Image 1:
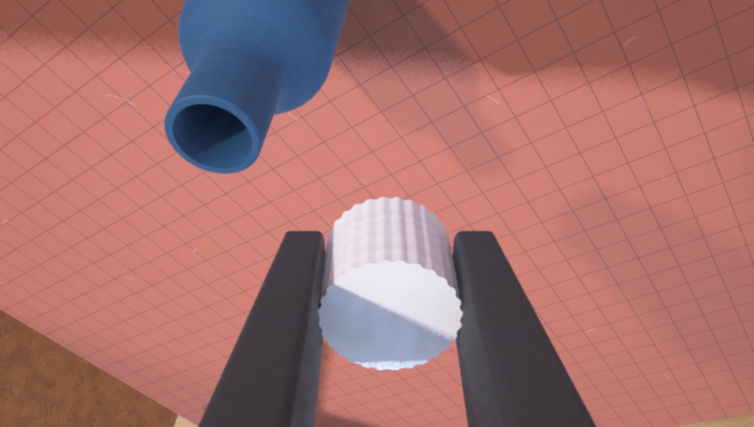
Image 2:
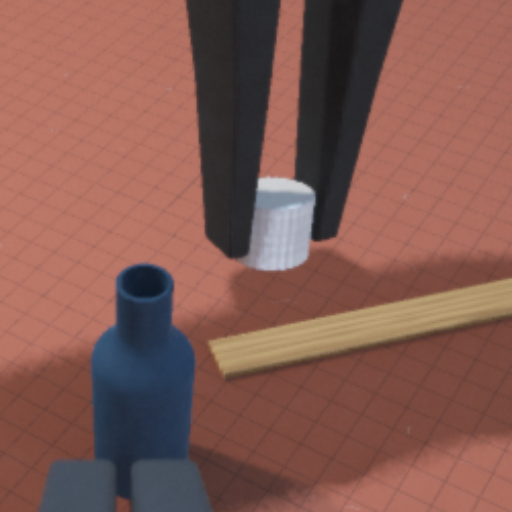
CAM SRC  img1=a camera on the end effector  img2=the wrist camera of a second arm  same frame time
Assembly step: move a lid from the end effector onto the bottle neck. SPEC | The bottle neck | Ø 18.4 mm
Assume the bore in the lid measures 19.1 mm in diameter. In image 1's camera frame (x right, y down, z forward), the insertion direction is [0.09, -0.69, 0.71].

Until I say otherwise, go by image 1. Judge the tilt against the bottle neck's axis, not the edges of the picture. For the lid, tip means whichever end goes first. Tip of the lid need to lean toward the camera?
Yes

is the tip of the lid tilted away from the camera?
yes

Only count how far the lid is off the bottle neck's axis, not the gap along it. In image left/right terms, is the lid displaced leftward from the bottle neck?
No

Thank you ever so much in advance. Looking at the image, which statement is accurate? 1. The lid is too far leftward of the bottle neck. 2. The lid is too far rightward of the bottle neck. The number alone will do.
2

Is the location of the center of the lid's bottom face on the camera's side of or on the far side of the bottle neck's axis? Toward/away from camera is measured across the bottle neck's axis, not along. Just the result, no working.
Far side

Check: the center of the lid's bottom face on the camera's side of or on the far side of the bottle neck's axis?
Far side
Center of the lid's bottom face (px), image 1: (388, 250)
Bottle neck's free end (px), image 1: (212, 137)
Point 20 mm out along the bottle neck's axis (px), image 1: (177, 211)
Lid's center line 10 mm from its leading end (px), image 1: (389, 283)
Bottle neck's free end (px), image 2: (144, 282)
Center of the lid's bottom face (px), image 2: (269, 252)
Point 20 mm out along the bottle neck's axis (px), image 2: (145, 231)
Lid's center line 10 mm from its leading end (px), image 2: (271, 221)
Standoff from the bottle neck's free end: 12.2 mm
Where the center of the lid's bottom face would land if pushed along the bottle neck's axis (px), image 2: (264, 283)
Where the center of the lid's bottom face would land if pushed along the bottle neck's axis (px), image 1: (392, 205)

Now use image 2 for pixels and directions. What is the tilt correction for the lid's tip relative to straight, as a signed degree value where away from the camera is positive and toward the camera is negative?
+13.4°
